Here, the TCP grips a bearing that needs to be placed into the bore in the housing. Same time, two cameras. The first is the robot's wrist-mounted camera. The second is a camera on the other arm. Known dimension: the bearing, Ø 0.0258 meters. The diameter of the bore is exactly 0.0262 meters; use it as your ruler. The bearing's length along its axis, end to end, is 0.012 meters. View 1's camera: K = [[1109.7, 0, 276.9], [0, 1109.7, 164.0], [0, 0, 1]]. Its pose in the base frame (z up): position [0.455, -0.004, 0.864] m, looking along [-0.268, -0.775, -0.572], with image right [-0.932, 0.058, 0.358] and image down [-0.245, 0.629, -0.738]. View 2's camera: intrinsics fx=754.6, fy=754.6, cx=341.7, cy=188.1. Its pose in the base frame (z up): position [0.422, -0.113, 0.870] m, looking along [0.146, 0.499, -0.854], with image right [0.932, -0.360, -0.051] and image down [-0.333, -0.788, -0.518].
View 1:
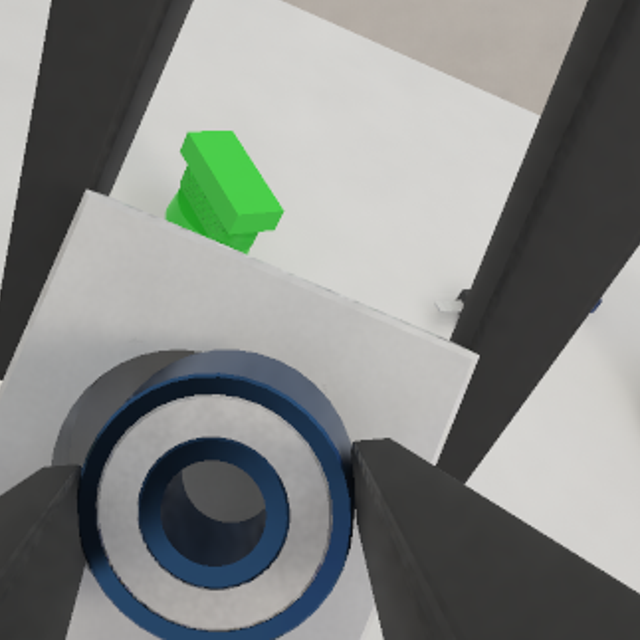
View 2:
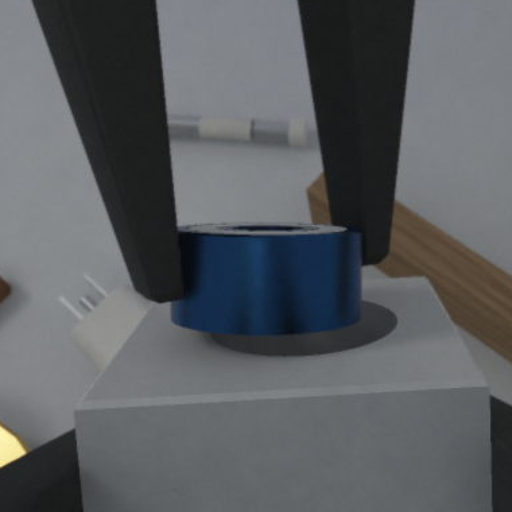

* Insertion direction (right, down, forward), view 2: [0.05, 0.99, 0.14]
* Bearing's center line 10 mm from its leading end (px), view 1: (216, 506)
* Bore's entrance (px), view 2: (304, 323)
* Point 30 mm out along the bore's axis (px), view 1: (148, 557)
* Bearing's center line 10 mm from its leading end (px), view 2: (267, 242)
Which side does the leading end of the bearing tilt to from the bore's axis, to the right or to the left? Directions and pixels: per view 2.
Left
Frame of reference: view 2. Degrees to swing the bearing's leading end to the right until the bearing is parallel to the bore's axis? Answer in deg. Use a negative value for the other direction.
4
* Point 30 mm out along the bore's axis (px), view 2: (292, 108)
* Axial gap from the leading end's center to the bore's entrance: 2 mm
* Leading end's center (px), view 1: (229, 474)
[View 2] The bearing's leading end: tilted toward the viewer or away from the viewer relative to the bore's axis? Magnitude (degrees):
7° toward
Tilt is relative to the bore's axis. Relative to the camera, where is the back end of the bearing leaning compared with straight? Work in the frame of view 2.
Away from the camera
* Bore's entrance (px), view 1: (176, 476)
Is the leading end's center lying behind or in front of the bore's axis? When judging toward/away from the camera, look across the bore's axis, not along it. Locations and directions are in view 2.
In front
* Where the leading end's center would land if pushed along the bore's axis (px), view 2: (268, 331)
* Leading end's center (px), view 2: (267, 315)
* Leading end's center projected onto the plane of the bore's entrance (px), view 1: (230, 470)
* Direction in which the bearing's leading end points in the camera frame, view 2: [-0.01, 1.00, 0.01]
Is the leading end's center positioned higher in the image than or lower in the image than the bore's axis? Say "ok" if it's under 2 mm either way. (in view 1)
ok
